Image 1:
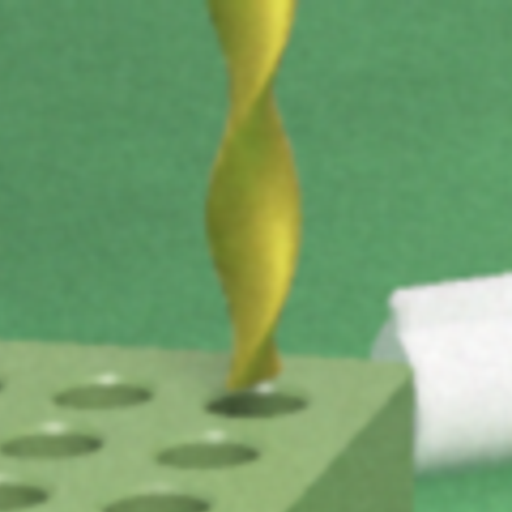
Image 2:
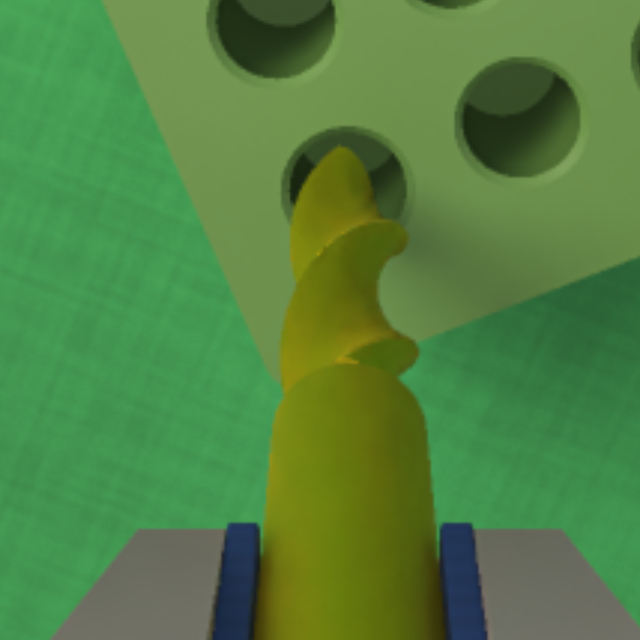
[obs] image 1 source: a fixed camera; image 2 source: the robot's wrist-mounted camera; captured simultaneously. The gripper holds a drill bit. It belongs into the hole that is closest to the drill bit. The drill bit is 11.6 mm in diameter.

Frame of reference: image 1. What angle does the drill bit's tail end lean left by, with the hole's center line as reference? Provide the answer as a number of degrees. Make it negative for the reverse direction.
0
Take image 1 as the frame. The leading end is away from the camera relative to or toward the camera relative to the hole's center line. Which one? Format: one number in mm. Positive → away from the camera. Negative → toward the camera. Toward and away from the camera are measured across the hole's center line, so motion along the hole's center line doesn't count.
0.0
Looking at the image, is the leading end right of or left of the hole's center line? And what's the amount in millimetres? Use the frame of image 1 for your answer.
Left, 0.2 mm
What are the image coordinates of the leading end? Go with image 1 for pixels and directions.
(254, 376)
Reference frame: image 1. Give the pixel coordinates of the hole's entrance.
(255, 400)
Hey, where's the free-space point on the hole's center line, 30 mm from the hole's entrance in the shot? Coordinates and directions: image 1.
(253, 149)
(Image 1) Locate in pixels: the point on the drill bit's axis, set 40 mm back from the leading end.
(250, 37)
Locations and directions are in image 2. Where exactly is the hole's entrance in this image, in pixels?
(348, 191)
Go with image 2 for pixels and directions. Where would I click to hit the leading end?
(349, 199)
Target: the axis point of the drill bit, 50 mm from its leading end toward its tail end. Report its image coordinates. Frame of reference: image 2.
(349, 392)
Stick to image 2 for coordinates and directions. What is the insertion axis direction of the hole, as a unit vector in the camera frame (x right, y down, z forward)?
[0.00, -0.23, 0.97]
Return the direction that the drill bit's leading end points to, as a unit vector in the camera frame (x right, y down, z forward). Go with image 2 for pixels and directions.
[0.00, -0.23, 0.97]
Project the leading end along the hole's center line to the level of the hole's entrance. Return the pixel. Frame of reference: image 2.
(349, 191)
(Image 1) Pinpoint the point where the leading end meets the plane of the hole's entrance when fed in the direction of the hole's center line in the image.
(254, 400)
